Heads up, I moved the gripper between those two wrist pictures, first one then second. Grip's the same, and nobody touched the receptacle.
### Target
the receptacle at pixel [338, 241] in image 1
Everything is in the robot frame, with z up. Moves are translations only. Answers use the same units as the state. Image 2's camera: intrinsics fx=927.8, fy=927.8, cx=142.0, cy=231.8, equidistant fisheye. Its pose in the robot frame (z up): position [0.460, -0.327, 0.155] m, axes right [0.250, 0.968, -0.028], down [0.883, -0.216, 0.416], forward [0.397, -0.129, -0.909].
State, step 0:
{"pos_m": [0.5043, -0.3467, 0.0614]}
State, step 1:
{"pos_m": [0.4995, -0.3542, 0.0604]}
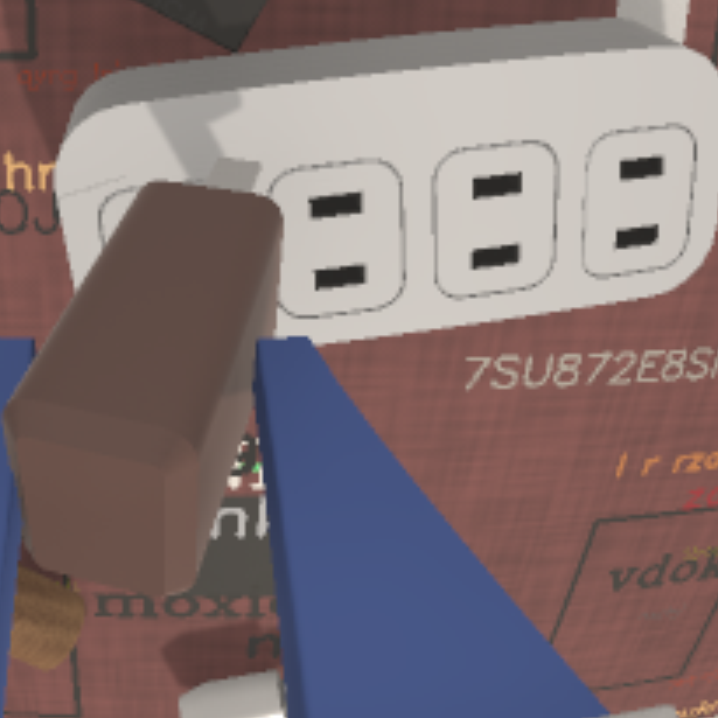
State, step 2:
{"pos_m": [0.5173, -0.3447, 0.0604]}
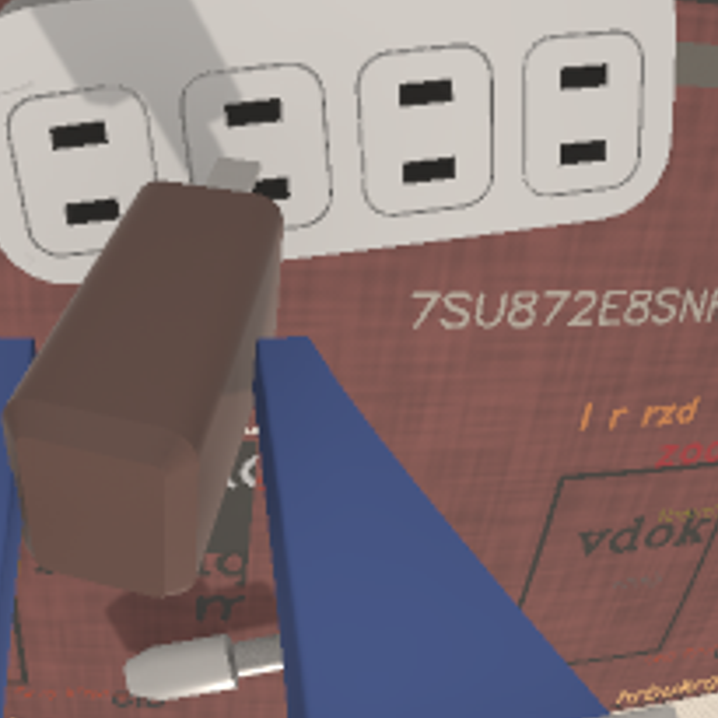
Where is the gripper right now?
[0.5173, -0.3447, 0.0604]
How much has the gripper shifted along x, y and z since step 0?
[0.0130, 0.0020, -0.0010]
